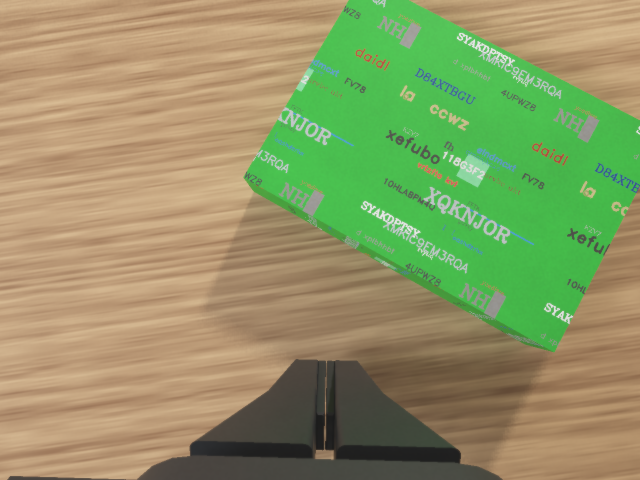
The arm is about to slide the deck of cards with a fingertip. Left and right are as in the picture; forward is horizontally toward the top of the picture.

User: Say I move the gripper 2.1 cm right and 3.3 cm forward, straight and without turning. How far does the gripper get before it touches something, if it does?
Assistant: About 2.8 cm

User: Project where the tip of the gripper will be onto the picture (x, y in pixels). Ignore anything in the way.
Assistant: (399, 260)

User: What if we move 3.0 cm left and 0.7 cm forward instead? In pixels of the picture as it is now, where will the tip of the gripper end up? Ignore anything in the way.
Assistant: (218, 352)

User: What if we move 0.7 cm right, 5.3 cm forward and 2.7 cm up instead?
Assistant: (353, 165)

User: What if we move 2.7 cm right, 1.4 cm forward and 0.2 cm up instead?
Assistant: (424, 327)
